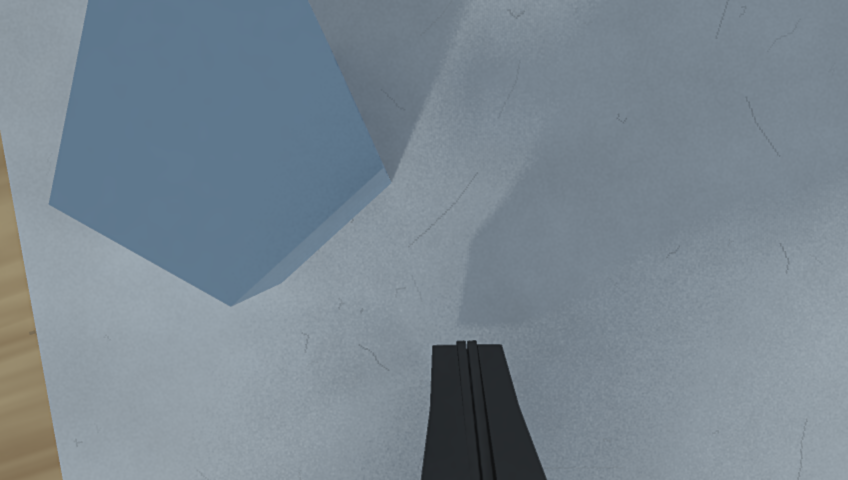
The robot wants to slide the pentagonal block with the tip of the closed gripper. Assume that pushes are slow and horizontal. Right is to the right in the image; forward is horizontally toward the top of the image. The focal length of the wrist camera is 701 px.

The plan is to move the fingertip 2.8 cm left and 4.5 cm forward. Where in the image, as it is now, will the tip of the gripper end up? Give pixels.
(321, 137)

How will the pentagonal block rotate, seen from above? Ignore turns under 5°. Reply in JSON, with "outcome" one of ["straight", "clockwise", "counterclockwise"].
{"outcome": "counterclockwise"}
